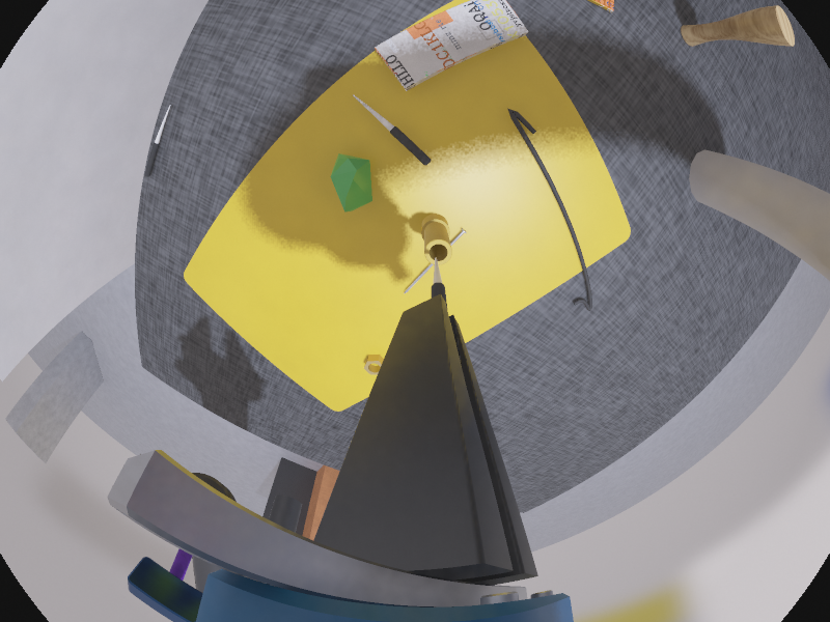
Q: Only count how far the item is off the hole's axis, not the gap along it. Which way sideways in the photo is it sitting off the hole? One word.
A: left
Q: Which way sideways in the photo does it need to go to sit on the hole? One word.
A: right
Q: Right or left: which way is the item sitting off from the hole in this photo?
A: left
